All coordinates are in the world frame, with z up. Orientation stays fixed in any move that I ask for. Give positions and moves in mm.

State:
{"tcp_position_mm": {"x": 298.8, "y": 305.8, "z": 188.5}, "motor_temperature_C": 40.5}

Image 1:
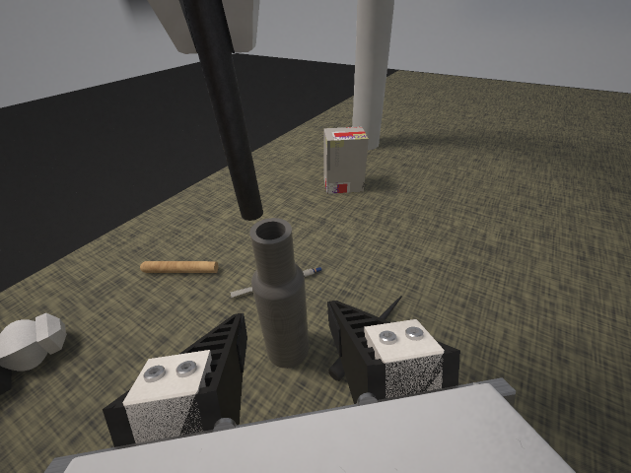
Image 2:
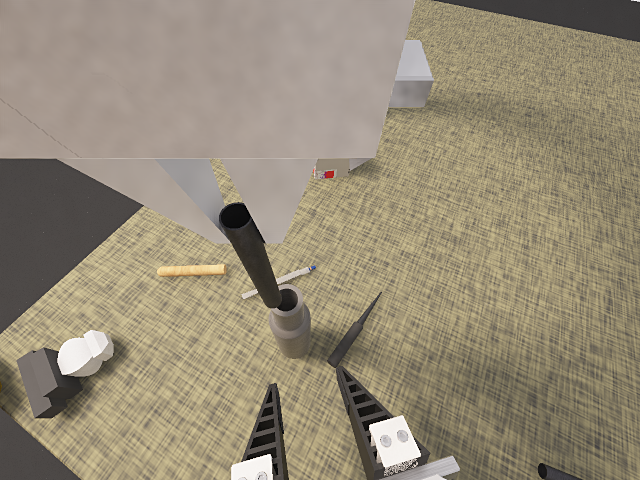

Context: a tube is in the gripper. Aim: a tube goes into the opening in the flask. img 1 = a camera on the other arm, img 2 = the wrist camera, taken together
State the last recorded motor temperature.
40.5 C

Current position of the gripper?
{"x": 298.8, "y": 305.8, "z": 188.5}
